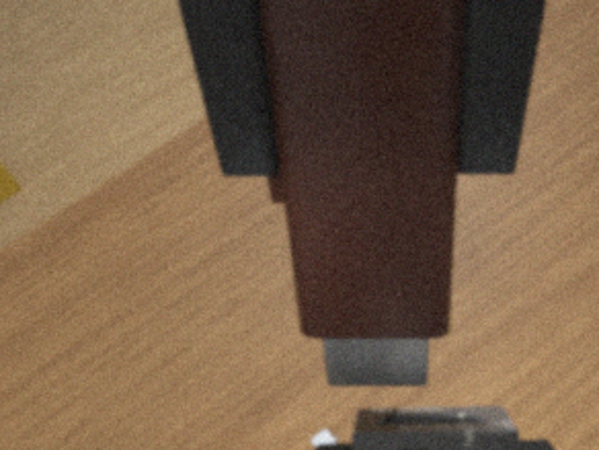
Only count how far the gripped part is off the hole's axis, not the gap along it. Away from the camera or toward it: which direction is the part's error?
Away from the camera.

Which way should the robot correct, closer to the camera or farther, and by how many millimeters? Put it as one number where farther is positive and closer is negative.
-4 mm

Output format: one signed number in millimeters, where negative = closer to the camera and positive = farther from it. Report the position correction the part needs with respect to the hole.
-4

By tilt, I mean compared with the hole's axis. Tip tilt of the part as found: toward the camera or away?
As found, the tip is tilted 17° away from the camera.

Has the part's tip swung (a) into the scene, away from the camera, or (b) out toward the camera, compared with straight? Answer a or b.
a

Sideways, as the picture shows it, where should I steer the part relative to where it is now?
Further right

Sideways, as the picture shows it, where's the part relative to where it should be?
Too far left

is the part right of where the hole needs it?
no
